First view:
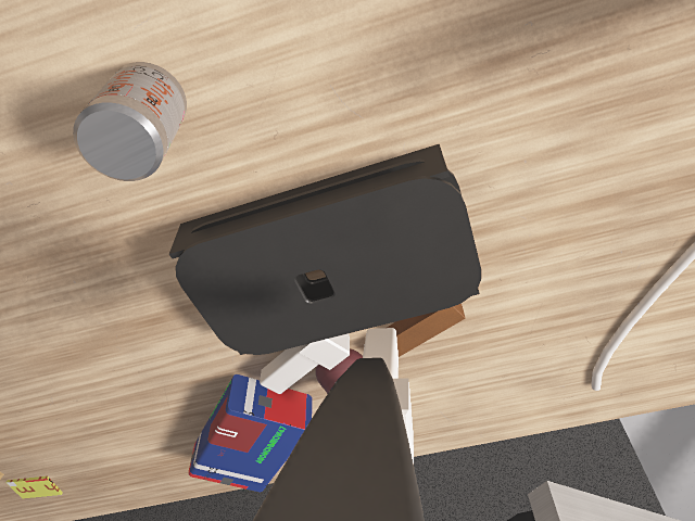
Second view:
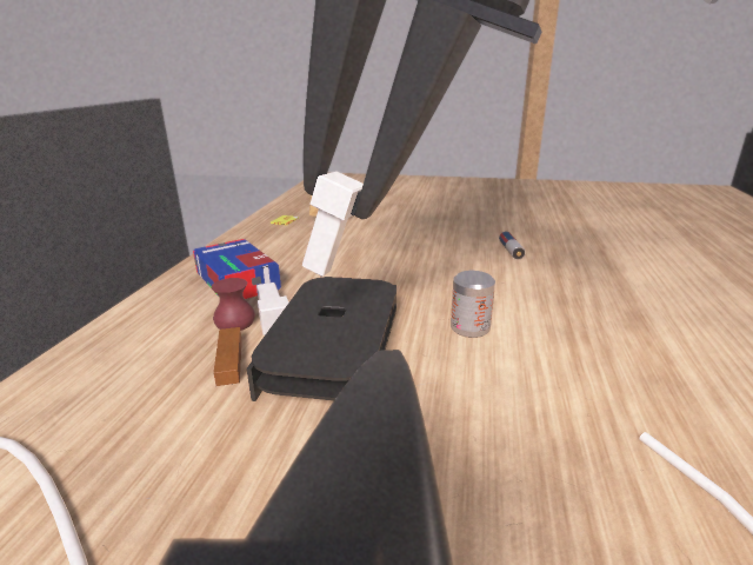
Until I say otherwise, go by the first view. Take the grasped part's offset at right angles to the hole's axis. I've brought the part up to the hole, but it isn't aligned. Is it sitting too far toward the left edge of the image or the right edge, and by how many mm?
The right edge, 28.7 mm

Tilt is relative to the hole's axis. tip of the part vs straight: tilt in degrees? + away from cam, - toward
+19°

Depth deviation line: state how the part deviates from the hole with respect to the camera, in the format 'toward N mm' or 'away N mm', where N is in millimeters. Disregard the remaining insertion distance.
toward 9.2 mm

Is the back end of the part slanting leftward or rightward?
It slants leftward.

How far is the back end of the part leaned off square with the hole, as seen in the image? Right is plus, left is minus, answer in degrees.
-7°

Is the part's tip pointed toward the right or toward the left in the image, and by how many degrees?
Toward the right, 7°

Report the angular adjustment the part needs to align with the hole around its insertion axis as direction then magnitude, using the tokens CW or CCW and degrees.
CCW 12
